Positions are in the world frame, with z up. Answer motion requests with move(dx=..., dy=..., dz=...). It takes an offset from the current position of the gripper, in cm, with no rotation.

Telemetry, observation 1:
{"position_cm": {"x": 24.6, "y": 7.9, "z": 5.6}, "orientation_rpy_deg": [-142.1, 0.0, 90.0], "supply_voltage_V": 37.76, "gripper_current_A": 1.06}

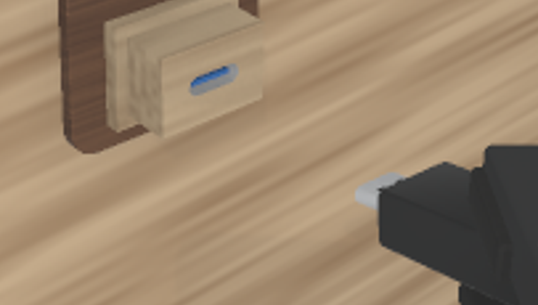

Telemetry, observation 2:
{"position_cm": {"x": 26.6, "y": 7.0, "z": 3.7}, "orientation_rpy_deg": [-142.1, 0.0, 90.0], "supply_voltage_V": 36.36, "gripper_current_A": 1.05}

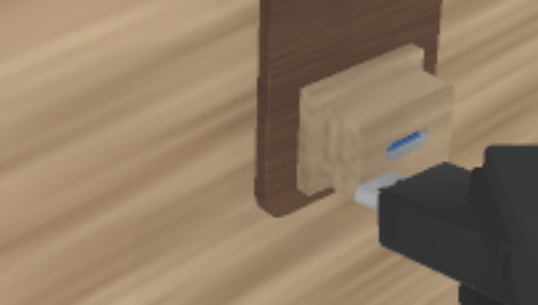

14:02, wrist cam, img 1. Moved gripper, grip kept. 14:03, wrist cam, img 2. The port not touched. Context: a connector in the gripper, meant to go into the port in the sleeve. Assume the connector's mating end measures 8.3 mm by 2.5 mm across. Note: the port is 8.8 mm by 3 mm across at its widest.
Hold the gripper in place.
move(dx=0.0, dy=0.0, dz=0.0)

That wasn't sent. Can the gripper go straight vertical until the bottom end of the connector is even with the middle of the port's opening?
move(dx=0.0, dy=0.0, dz=-0.1)

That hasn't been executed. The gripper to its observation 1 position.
move(dx=-2.0, dy=0.9, dz=1.9)
